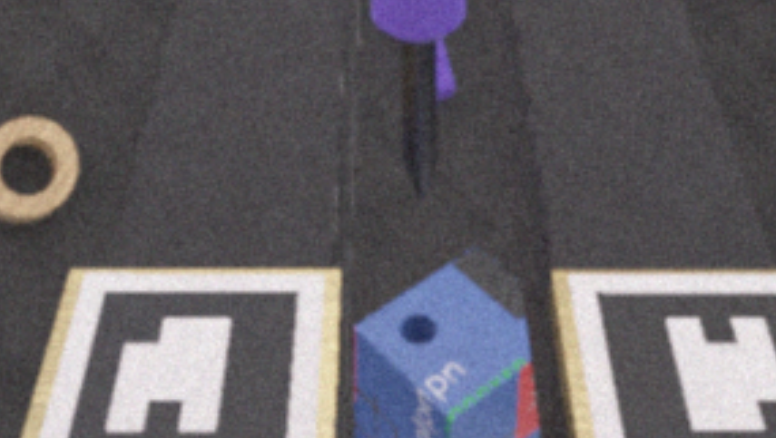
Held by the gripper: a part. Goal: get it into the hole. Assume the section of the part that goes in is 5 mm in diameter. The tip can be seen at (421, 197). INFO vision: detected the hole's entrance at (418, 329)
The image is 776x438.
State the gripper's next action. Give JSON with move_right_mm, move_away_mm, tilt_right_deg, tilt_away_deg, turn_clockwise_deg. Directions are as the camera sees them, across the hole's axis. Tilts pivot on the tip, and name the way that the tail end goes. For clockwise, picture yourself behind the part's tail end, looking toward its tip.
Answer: {"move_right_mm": -0.1, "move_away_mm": 0.8, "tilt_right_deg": 1, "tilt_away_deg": 0, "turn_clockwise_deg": 0}
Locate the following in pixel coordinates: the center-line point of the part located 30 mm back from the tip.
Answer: (418, 20)
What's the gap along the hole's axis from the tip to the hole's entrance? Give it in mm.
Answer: 25.8 mm
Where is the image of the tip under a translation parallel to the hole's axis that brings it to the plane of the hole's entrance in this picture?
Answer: (418, 333)
